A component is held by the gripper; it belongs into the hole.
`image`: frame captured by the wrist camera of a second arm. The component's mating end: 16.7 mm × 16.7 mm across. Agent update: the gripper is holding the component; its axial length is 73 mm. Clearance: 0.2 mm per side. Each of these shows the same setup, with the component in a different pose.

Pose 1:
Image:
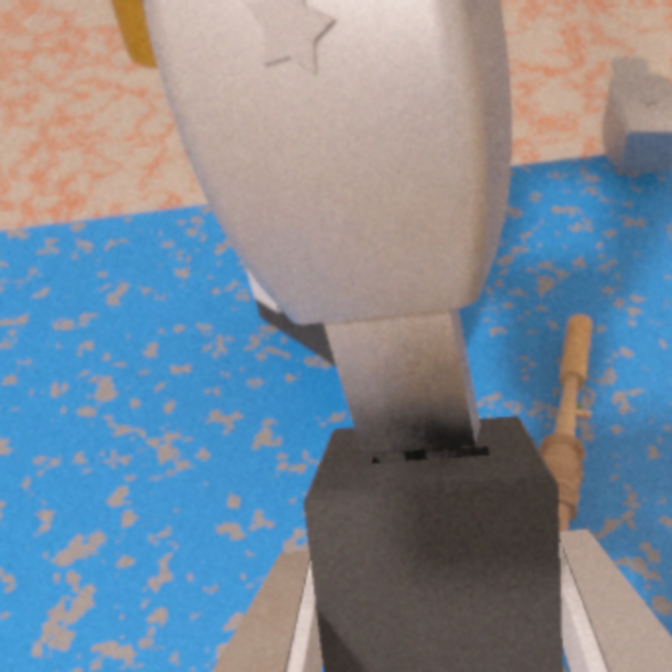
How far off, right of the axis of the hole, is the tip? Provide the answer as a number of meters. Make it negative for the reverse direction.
0.0002
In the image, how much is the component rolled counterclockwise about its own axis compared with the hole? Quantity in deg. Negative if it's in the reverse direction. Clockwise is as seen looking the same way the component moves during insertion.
-15.0
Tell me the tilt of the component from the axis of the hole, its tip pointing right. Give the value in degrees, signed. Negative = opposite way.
7.8
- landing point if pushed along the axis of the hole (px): x=432, y=450
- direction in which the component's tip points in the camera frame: [0.18, 0.83, 0.54]

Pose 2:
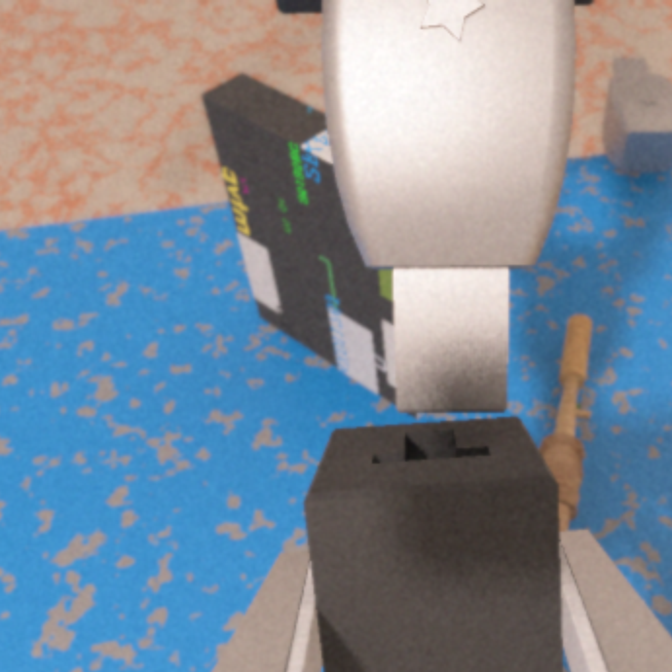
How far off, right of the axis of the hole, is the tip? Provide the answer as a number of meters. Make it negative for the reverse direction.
0.0039
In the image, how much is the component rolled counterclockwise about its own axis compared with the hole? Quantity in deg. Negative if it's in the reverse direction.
-2.5
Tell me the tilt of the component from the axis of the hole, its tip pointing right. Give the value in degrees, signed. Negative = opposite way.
-3.1
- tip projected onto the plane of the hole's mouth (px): x=453, y=432
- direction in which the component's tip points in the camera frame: [0.01, 0.98, 0.21]

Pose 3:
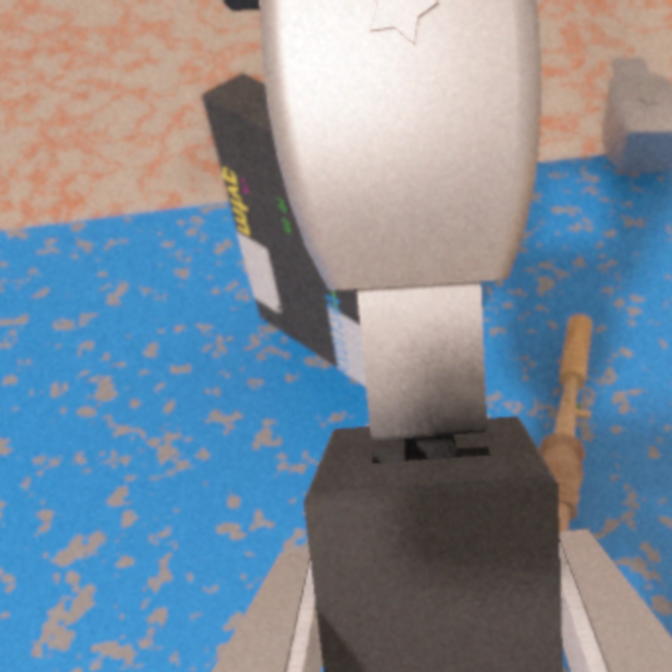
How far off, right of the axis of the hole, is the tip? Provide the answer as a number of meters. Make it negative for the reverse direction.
0.0000
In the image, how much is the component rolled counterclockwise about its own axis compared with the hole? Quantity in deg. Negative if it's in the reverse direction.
0.0
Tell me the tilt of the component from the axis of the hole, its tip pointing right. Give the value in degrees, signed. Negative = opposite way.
0.0
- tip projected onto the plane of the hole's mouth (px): x=430, y=444
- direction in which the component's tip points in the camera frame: [0.06, 0.96, 0.28]

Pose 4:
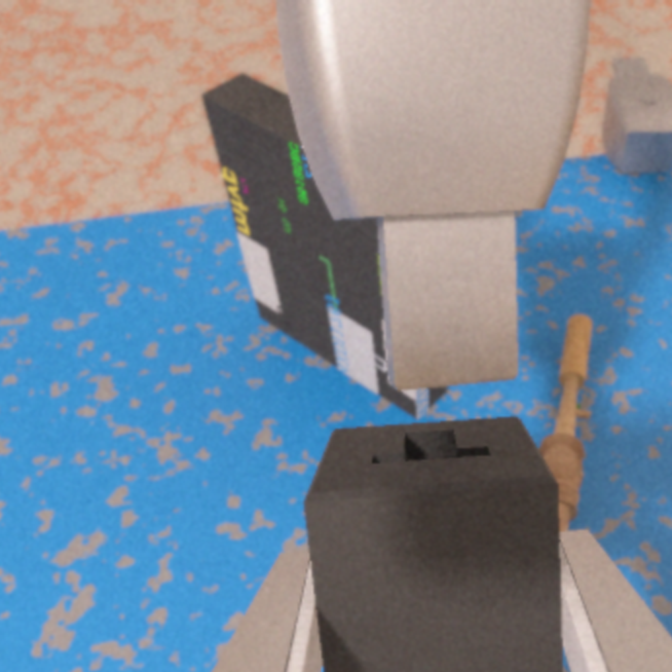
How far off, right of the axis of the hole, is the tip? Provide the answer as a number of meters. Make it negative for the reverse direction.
0.0025
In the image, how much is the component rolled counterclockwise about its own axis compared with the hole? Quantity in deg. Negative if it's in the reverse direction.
12.3
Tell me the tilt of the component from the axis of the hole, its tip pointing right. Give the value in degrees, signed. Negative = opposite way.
-0.7
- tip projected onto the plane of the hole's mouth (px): x=447, y=457
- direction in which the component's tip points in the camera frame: [0.04, 0.96, 0.29]

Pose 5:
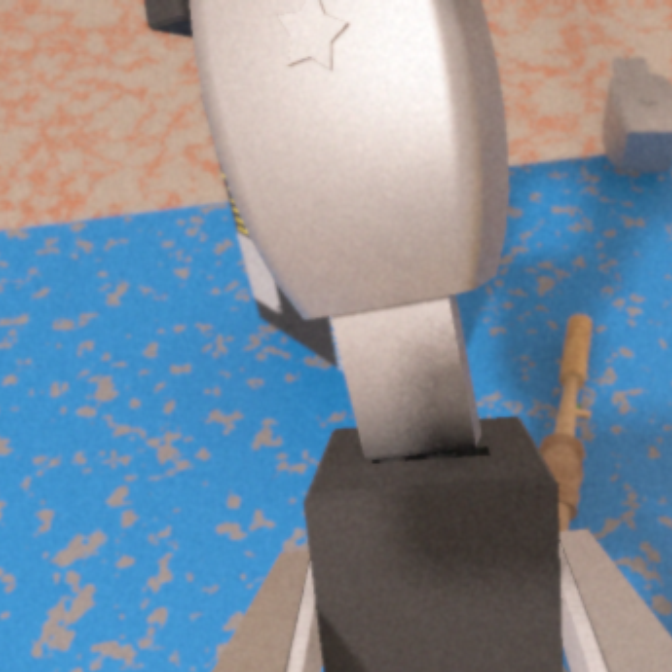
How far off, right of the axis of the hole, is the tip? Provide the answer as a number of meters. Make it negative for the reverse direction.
0.0006
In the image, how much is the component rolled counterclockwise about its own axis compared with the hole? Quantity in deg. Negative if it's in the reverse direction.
-15.1
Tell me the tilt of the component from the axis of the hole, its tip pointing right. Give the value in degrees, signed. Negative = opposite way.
7.4
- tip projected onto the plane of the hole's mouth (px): x=434, y=446
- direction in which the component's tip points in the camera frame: [0.19, 0.94, 0.29]

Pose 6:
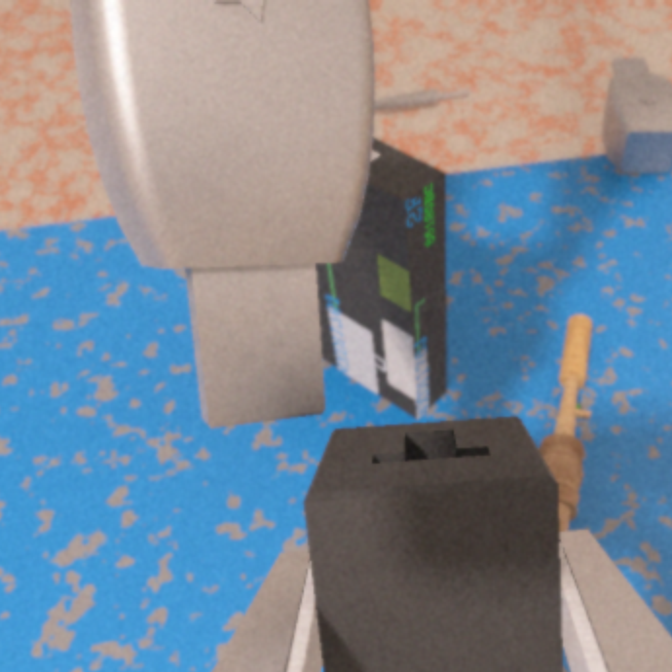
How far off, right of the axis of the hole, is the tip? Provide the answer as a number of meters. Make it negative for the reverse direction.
-0.0259
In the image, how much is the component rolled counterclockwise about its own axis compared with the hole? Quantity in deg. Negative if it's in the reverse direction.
25.0
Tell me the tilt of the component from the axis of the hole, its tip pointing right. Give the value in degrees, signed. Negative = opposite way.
-2.1
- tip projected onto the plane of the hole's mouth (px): x=260, y=456
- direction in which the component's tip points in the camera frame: [0.02, 0.96, 0.28]

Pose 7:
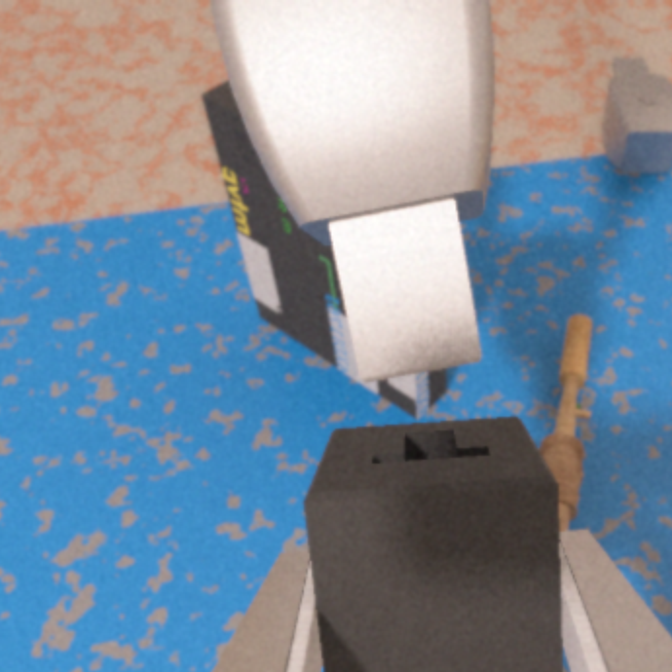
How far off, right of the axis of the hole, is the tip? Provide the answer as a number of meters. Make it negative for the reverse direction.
0.0001
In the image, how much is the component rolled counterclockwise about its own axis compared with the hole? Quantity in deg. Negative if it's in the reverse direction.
-3.6
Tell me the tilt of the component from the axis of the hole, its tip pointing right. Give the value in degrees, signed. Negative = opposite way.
6.6
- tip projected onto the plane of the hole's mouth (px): x=431, y=451
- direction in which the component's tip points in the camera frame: [0.18, 0.98, 0.13]

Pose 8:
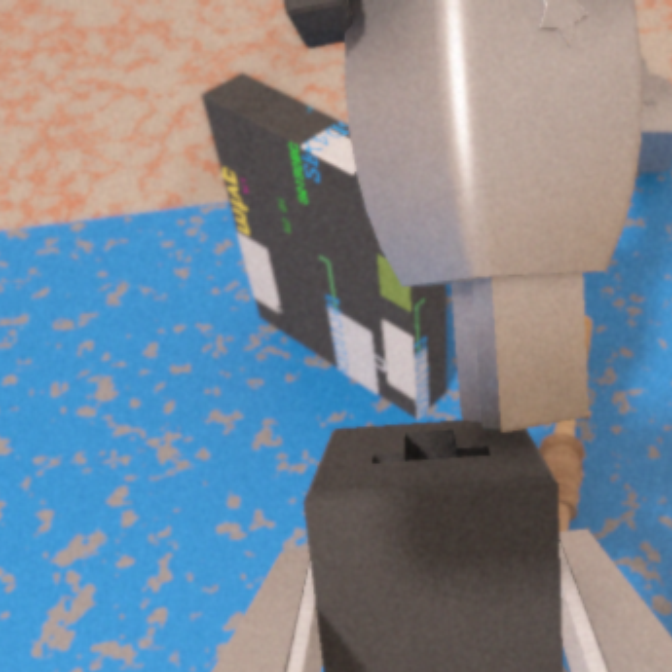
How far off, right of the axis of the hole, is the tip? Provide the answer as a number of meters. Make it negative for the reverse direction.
0.0128
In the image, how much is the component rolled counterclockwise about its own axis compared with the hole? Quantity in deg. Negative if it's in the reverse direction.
31.6
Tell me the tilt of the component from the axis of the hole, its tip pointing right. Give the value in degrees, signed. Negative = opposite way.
0.8
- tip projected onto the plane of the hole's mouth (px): x=512, y=437
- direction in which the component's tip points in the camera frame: [0.07, 0.98, 0.20]
